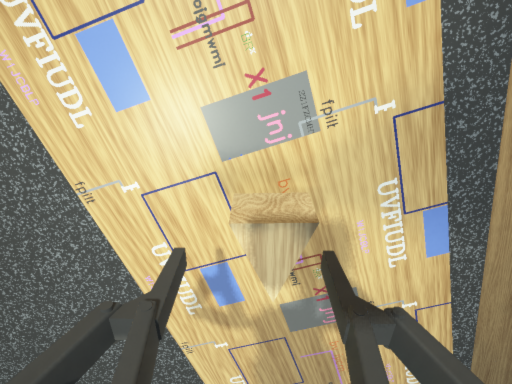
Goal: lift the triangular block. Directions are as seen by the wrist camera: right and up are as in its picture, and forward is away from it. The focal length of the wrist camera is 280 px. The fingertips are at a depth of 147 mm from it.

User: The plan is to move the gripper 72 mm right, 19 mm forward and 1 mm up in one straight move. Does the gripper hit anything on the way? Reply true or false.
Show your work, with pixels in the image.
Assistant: Path of the gripper's tip: (253, 258) to (376, 248)
Height above the table: 70 mm to 52 mm
Nothing is in the way.
Answer: false

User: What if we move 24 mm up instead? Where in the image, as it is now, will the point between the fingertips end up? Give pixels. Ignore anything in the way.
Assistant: (253, 213)

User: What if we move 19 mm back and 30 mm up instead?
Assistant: (253, 202)

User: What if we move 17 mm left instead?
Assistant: (222, 258)

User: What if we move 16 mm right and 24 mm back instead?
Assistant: (290, 271)
